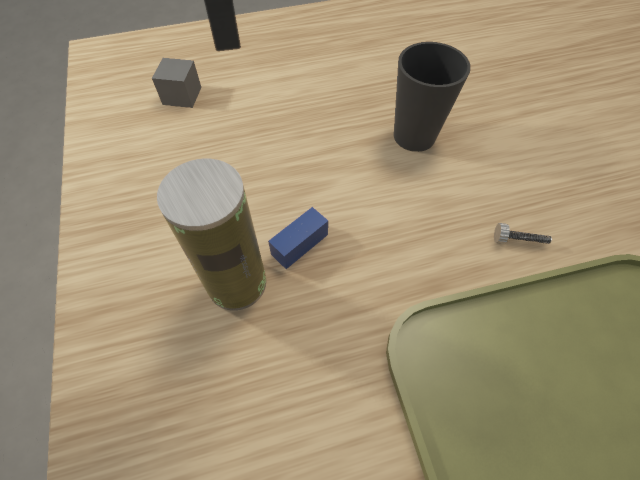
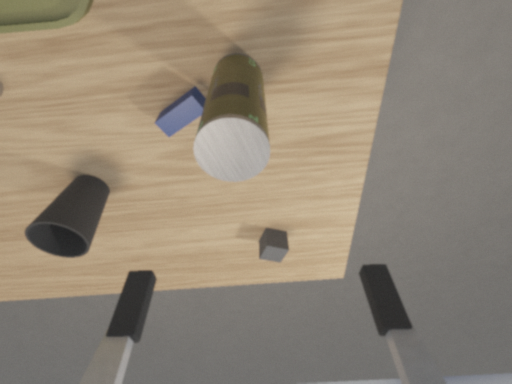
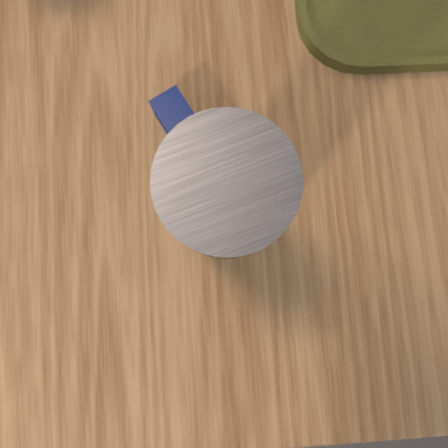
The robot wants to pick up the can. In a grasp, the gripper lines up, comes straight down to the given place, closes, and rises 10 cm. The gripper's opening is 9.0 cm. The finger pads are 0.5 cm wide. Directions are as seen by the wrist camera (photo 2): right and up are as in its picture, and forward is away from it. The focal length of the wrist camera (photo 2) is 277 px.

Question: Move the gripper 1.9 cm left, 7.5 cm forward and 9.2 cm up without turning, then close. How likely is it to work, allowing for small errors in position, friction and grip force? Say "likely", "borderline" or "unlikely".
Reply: borderline

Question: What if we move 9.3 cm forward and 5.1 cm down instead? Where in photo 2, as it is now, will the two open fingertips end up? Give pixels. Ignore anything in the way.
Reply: [198, 304] and [314, 301]

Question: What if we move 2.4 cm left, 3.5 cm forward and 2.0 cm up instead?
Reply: [134, 221] and [293, 217]

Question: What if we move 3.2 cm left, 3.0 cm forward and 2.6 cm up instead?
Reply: [116, 210] and [280, 206]
